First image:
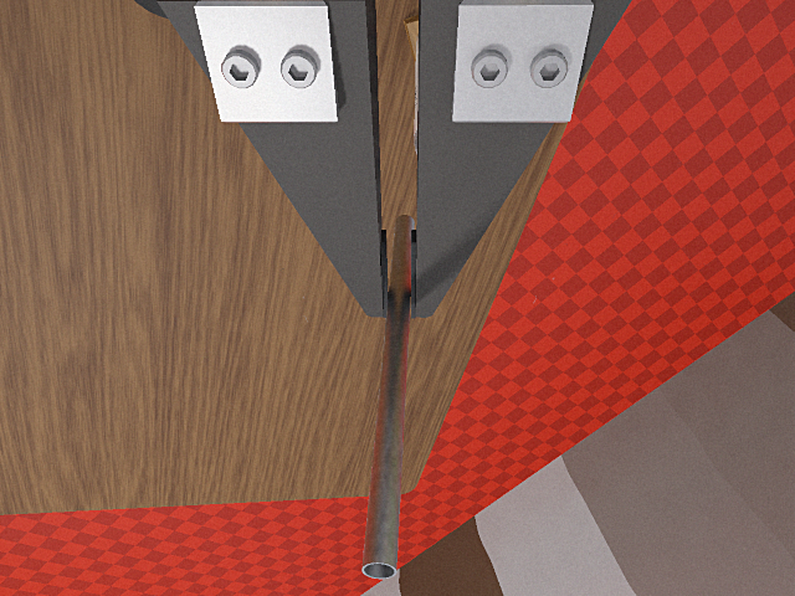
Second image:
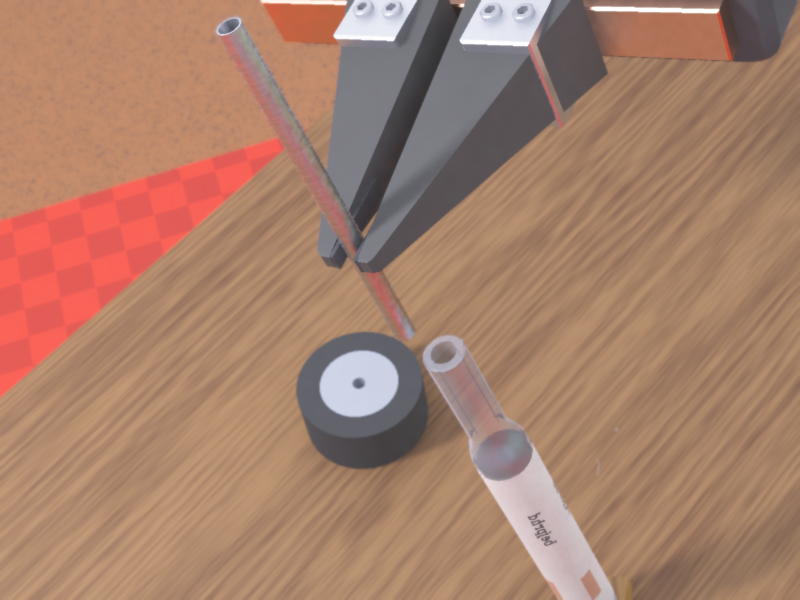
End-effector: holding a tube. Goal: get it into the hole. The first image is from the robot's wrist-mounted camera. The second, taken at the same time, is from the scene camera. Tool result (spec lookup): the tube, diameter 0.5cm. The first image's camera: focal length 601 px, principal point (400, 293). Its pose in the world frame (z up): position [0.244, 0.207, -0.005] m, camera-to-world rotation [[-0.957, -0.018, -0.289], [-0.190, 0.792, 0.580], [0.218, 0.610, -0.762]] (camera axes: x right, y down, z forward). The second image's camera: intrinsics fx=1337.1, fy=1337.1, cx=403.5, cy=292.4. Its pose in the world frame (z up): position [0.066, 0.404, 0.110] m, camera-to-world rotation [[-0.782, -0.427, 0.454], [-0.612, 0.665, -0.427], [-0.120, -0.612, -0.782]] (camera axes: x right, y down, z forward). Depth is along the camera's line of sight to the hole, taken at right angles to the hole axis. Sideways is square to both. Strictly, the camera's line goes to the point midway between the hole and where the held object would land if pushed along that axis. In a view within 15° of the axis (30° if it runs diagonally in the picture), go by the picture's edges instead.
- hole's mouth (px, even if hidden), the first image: (441, 219)
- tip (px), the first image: (404, 223)
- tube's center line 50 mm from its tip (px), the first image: (394, 369)
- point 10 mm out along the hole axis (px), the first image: (442, 243)
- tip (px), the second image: (405, 332)
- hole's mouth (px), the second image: (443, 352)
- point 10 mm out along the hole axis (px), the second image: (427, 325)
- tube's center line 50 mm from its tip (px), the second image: (315, 176)
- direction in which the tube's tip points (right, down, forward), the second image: [0.36, 0.65, 0.67]
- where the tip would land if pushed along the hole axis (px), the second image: (410, 341)
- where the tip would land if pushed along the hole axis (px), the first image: (405, 215)

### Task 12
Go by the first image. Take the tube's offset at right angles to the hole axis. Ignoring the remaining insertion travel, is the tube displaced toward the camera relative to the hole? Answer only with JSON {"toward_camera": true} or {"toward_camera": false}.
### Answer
{"toward_camera": true}

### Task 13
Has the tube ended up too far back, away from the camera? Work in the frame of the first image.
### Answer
No

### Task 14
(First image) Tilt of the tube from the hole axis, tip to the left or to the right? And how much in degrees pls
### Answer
right, 1 deg

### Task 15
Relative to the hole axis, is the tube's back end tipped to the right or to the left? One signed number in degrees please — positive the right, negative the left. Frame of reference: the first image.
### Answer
-1

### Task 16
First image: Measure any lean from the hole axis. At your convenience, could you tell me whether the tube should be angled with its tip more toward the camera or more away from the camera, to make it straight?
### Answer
Toward
